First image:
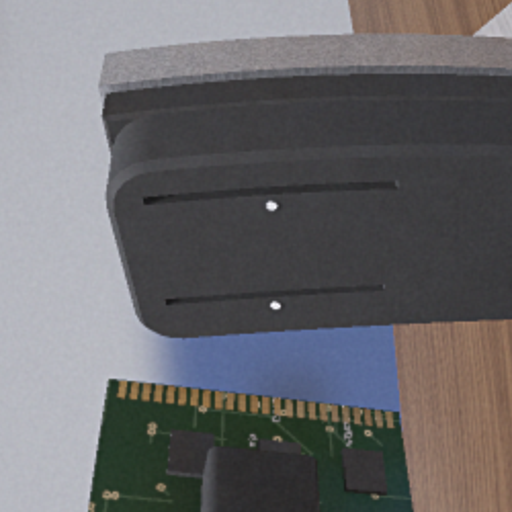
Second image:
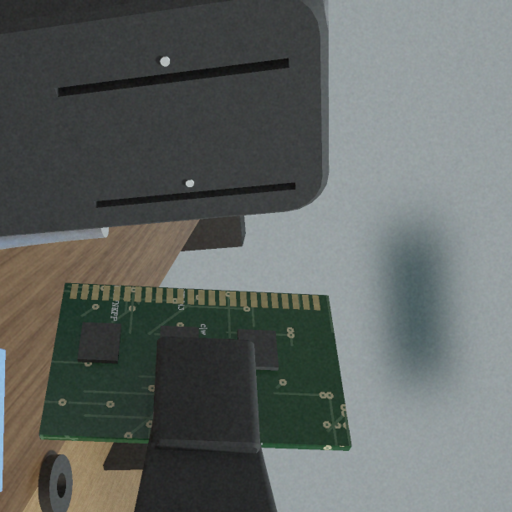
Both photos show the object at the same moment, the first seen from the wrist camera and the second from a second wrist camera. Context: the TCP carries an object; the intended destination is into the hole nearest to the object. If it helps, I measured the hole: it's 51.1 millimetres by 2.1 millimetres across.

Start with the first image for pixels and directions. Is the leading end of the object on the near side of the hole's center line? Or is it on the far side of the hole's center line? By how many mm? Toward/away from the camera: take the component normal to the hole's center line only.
far side, 8.9 mm
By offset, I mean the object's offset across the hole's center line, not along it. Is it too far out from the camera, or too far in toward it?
Too far out from the camera, 8.9 mm.
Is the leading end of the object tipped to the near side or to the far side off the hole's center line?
far side
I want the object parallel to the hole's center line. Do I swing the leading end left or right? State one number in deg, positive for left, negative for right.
2
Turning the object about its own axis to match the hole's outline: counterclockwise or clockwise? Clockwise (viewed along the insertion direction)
counterclockwise
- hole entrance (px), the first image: [271, 190]
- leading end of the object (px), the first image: [257, 397]
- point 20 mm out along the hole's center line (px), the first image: [279, 261]
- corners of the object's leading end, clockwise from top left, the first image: [112, 377], [395, 410], [392, 416], [111, 384]
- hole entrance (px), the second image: [192, 195]
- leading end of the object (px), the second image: [197, 290]
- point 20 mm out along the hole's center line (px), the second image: [186, 248]
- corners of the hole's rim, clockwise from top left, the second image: [94, 201], [294, 182], [295, 189], [96, 207]
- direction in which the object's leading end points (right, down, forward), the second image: [0.01, -0.80, 0.60]
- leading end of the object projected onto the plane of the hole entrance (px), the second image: [209, 162]
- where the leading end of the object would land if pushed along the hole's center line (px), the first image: [245, 225]
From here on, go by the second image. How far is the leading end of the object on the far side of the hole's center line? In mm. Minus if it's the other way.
-10.0
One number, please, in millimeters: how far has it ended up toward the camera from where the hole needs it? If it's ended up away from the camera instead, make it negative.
+10.0 mm
